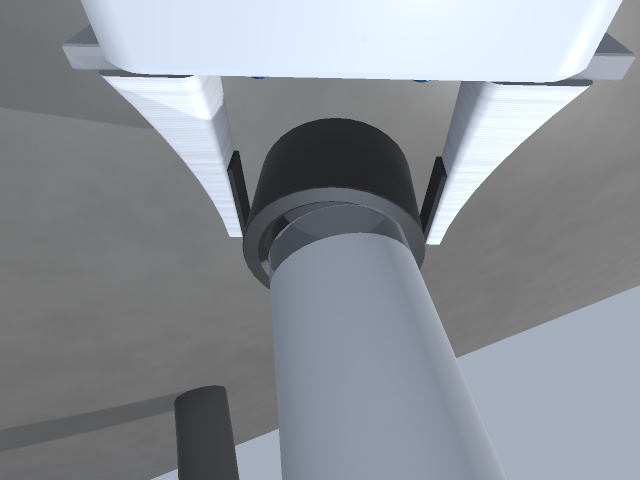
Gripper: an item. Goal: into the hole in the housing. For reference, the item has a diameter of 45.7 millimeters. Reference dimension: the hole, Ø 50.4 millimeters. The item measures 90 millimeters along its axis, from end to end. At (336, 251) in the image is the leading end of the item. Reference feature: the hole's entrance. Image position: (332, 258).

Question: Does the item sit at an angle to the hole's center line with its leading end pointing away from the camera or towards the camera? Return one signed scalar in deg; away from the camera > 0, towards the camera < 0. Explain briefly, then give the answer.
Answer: If it were straight, the item would be seen about 48° from end-on
It's seen about 50° from end-on
Its rear end leans 50 - 48 = 2° away from the camera, so its leading end points towards the camera
=> -2

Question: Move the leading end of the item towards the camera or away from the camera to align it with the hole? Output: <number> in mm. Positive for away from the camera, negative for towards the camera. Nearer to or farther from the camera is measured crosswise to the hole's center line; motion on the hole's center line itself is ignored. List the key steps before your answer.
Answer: Leading end at (336, 251), hole at (332, 258)
Gap along the axis ≈ 4.5 mm
Pushed straight in, it lands at (336, 242)
Its miss has a component of 16.9 px towards the camera
Scale that way ≈ 1.9 px/mm
Offset = 16.9 / 1.9 = 8.9 mm
=> 8.9

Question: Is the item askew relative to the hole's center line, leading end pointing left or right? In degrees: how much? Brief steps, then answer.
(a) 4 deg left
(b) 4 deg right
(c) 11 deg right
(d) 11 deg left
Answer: Leading end at (336, 251)
50 mm back along its center line: (371, 404)
If it were straight, that would be at (332, 405)
The difference has a component of 39.3 px right
At about 4.13 px/mm, that's 39.3 / 4.13 = 9.5 mm
Its rear end leans asin(9.5 / 50) = 11° that way, so its leading end points left
=> d
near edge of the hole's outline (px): (333, 206)
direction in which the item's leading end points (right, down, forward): [-0.14, -0.73, 0.67]
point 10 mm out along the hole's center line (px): (332, 280)
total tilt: 11 deg
